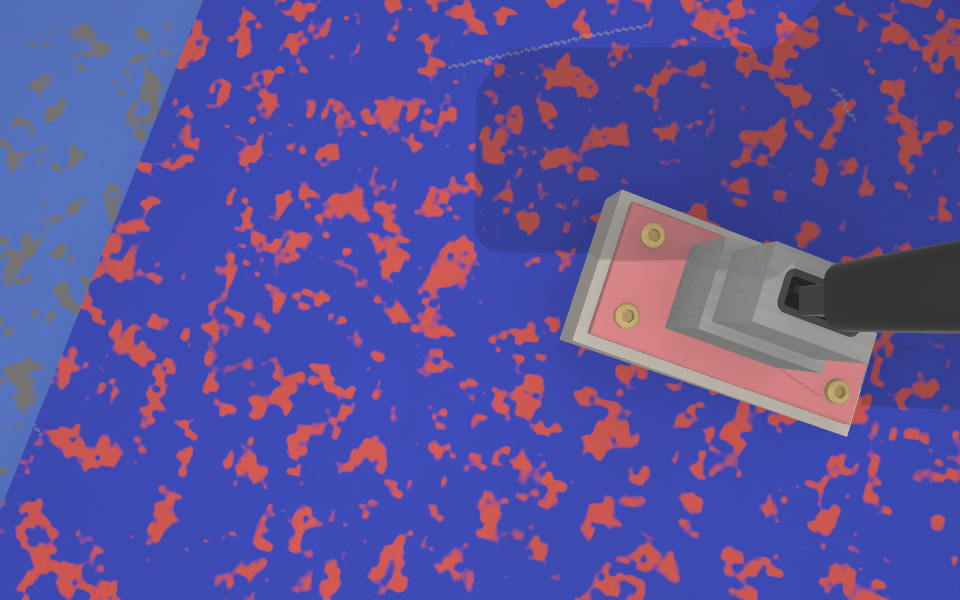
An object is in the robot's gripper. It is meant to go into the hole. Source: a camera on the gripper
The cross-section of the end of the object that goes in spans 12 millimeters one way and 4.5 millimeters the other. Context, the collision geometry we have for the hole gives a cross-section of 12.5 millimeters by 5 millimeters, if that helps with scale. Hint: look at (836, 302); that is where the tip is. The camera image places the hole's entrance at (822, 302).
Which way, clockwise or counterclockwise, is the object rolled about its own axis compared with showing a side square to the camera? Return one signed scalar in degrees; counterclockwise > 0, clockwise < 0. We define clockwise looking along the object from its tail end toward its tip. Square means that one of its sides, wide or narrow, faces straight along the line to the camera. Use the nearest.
-6
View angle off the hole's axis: 36 deg
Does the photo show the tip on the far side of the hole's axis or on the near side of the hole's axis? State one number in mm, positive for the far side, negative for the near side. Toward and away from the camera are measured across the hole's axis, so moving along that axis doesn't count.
0
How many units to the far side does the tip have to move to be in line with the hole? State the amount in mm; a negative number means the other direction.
0
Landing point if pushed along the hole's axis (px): (822, 302)
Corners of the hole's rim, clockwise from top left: (792, 275), (861, 300), (852, 330), (783, 304)
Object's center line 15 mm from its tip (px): (901, 296)
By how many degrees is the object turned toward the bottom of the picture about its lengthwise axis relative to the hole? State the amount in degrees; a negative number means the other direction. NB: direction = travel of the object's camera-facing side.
+18
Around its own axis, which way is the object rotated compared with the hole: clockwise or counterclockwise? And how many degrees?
18 deg counterclockwise
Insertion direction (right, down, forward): [-0.13, 0.04, 0.99]
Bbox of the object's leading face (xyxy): [798, 286, 874, 317]
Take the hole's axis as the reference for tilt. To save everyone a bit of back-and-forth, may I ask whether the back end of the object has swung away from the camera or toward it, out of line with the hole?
Toward
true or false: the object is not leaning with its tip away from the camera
false
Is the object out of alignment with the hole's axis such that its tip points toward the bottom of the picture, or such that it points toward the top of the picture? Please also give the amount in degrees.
1 deg down
